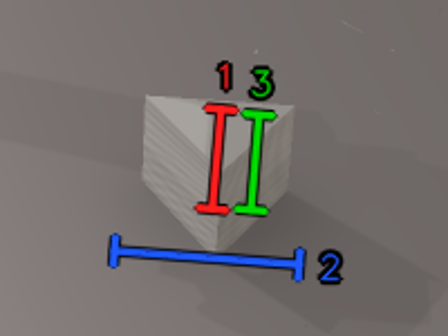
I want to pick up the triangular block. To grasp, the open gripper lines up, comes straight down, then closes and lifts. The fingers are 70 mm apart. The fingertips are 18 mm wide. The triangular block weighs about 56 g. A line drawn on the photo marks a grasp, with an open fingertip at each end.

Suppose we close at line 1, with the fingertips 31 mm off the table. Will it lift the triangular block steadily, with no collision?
Yes
